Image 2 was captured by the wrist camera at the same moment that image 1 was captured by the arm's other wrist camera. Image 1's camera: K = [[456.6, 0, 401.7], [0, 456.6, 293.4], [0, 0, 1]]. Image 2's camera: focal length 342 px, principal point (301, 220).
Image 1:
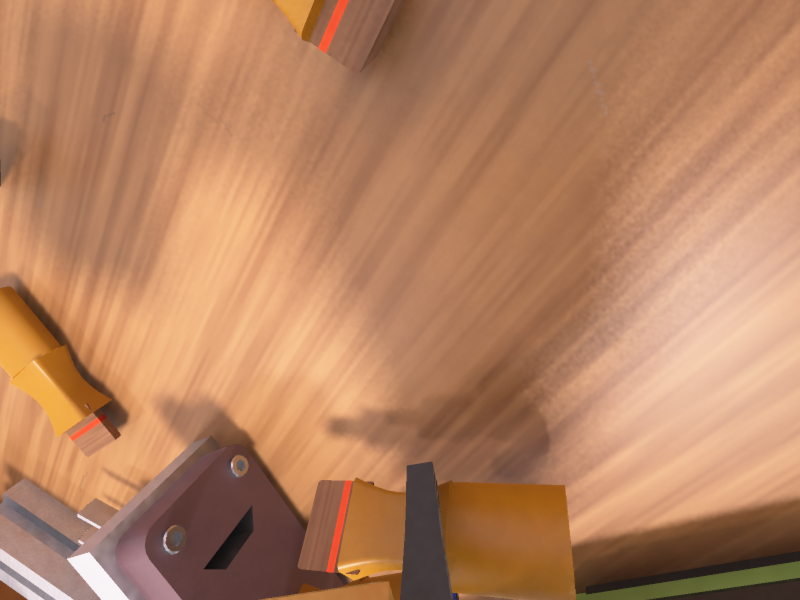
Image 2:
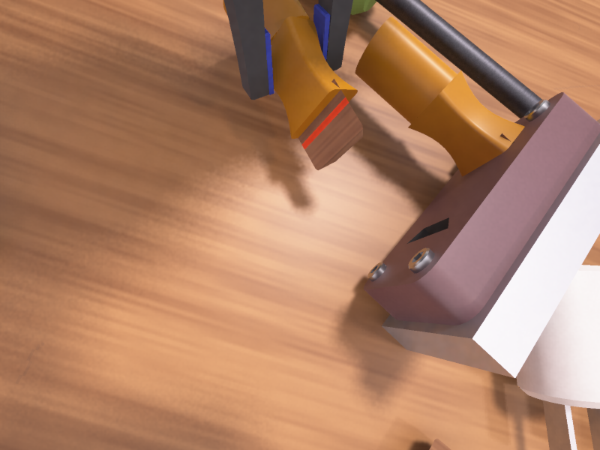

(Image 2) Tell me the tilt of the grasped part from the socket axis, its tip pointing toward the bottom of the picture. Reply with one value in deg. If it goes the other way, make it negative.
16
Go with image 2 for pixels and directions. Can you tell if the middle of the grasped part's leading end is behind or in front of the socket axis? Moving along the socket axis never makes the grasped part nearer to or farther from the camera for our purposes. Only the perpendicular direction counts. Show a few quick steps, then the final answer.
Image 2: tip at (343, 150), socket at (430, 230)
Image 1: tip at (312, 524), socket at (235, 541)
Let g be the gap along the axis, d the offset away from image 2's camera, and s the offset downward in image 2
s ≈ -0.1 mm
In image 2 it looks 26.2 mm out along the axis: 0.97 g + 0.23 d = 26.2
In image 1 it looks 15.3 mm out along the axis: 0.62 g + 0.78 d - 0.1 s = 15.3
Solving: g = 27.6 mm, d = -2.3 mm
=> In front
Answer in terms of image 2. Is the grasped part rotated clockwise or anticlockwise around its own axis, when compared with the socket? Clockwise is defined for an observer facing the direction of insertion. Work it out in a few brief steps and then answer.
Across its tip, its midline runs from (324, 168) to (366, 129)
Matched to the socket, that would run from (336, 164) to (353, 133)
So it's rolled about 29° anticlockwise
=> Anticlockwise
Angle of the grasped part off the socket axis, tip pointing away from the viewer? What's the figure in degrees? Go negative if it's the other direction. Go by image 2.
-12
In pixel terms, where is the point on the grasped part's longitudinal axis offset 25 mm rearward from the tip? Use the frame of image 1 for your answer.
(426, 532)
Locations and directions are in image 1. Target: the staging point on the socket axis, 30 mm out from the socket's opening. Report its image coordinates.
(327, 518)
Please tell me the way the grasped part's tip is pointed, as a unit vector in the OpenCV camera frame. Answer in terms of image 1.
[-0.95, 0.10, 0.31]
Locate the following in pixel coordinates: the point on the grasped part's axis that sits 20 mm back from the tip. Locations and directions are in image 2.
(303, 81)
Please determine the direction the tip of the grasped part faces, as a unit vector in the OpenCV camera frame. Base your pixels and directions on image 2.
[0.47, 0.87, -0.17]
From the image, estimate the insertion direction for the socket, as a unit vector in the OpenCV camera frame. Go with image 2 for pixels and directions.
[0.73, 0.68, -0.04]
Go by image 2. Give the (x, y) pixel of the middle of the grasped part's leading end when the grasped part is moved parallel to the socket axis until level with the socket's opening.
(432, 231)
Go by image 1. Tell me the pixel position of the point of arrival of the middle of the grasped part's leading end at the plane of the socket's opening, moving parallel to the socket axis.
(227, 545)
